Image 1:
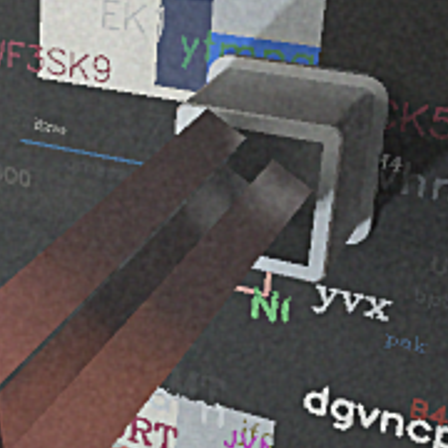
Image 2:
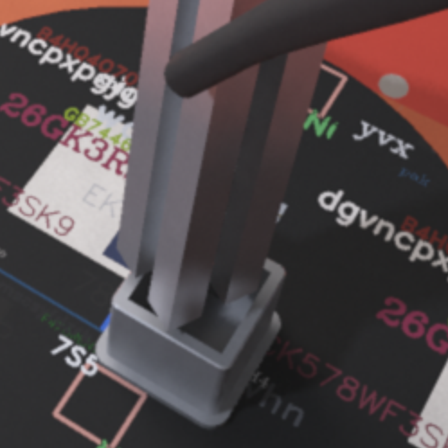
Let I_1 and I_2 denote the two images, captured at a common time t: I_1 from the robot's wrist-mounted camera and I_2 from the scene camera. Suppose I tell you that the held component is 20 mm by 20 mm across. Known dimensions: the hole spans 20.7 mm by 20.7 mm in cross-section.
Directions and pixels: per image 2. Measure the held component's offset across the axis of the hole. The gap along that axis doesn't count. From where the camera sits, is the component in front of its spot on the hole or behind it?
behind
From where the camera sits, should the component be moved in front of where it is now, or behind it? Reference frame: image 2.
in front
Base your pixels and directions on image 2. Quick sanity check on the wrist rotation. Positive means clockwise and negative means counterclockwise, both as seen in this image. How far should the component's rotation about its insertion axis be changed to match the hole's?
-30°
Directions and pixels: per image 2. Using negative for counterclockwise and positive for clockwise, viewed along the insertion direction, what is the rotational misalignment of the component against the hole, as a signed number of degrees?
+30°
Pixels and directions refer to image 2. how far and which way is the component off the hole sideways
3.3 mm left
